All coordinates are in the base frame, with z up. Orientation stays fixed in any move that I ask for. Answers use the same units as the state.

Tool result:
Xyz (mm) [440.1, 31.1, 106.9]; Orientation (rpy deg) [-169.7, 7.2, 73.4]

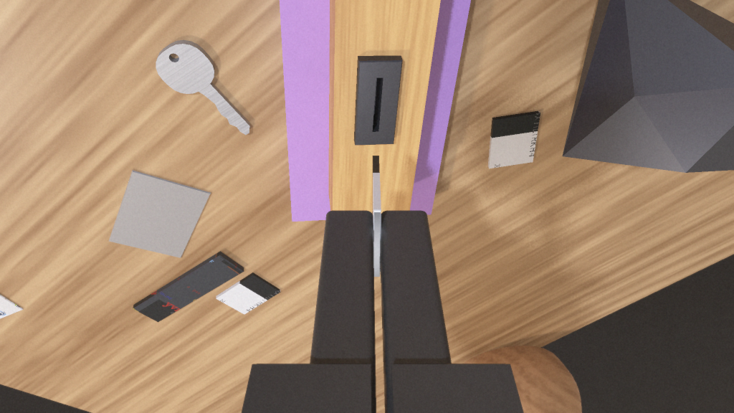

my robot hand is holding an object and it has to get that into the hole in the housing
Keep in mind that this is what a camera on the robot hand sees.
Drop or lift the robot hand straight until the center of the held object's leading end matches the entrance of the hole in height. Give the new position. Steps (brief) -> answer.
Now at [440.1, 31.1, 106.9]
Move by [0.0, 0.0, -43.0]
x: 440.1 + 0.0 = 440.1
y: 31.1 + 0.0 = 31.1
z: 106.9 - 43.0 = 63.9
Answer: [440.1, 31.1, 63.9]
